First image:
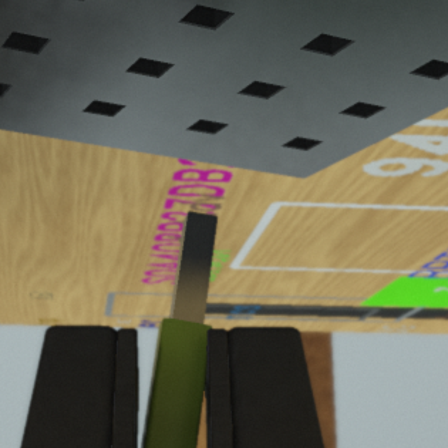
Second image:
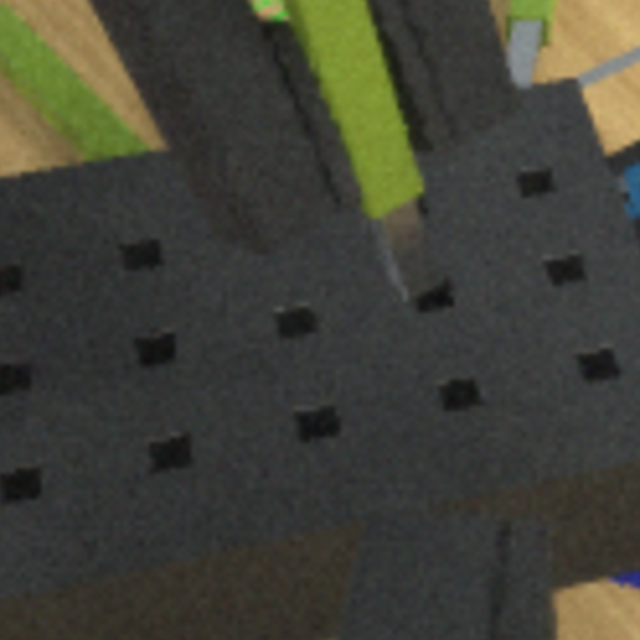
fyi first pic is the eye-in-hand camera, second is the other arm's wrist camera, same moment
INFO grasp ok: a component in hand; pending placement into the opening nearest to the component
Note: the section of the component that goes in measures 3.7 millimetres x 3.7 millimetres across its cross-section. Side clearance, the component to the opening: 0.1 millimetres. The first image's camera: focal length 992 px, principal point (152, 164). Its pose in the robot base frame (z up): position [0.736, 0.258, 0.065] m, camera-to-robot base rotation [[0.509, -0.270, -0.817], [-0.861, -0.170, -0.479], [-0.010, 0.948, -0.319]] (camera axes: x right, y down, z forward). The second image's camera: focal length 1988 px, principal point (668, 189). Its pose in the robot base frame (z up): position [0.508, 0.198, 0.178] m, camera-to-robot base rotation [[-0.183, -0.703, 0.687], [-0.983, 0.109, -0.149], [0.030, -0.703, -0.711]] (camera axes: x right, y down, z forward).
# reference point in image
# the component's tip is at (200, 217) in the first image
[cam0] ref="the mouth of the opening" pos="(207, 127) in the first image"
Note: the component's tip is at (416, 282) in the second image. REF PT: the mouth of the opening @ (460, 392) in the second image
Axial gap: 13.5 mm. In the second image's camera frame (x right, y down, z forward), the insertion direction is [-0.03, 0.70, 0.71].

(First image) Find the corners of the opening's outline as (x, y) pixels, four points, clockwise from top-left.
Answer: (187, 129), (201, 119), (227, 124), (213, 134)
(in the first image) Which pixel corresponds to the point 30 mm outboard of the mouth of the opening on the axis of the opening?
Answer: (209, 361)
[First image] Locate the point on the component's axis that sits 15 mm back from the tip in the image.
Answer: (183, 339)
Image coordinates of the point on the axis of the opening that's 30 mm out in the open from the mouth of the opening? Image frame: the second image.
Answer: (445, 182)
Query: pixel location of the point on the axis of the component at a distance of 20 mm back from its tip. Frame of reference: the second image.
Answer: (369, 141)
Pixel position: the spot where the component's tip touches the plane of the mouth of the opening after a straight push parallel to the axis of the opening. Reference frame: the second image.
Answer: (424, 371)
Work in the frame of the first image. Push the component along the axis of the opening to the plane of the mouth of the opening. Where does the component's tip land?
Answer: (200, 114)
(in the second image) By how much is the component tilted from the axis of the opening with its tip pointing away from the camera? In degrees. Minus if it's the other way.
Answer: 1
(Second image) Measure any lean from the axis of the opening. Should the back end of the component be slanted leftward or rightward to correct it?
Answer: It should be slanted rightward.
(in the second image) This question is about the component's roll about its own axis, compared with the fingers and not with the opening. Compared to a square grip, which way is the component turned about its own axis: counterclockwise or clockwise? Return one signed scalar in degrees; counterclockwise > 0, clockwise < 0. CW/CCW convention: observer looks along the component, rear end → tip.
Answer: -8
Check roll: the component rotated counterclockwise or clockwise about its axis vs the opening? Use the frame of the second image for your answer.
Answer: counterclockwise
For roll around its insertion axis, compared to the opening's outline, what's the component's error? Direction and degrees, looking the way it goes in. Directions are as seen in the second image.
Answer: Counterclockwise 18°
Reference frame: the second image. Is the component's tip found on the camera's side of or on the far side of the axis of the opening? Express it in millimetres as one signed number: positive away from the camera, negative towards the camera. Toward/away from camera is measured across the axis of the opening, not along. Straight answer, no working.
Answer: 3.1
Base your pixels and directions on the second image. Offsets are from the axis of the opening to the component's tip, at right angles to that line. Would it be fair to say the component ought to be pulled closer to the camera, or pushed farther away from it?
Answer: pulled
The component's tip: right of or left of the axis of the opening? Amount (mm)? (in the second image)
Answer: left, 3.4 mm
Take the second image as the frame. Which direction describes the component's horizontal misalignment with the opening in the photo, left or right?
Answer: Left
